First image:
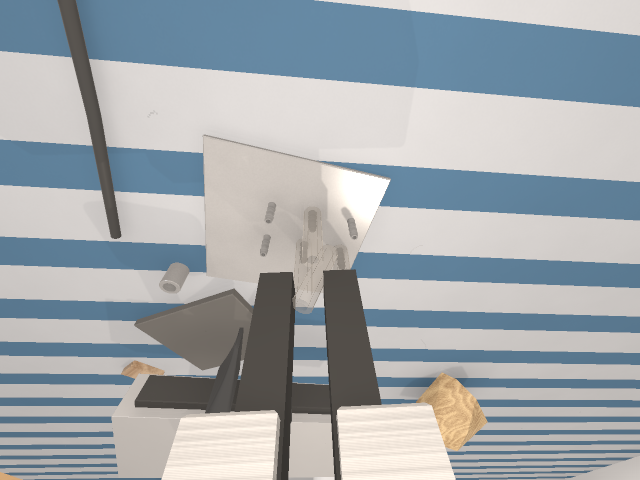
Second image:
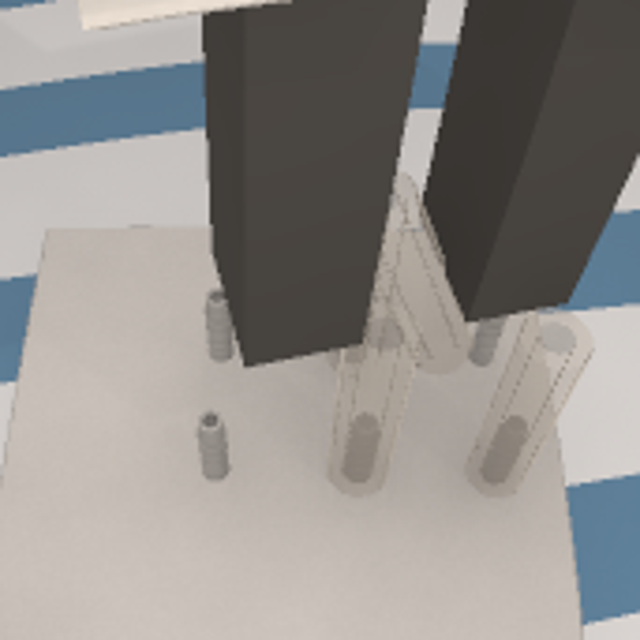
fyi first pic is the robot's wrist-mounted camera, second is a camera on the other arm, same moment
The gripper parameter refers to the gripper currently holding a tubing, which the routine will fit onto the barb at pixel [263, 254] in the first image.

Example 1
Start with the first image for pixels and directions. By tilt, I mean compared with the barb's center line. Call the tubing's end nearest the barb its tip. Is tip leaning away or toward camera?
toward
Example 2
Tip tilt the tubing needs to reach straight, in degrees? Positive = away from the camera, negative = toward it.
+3°
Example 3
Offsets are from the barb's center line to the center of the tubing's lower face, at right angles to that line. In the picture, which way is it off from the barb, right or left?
right
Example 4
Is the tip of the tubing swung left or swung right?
It's swung right.
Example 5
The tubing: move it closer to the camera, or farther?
Farther
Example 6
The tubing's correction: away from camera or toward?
Away from the camera.
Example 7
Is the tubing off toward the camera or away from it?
toward
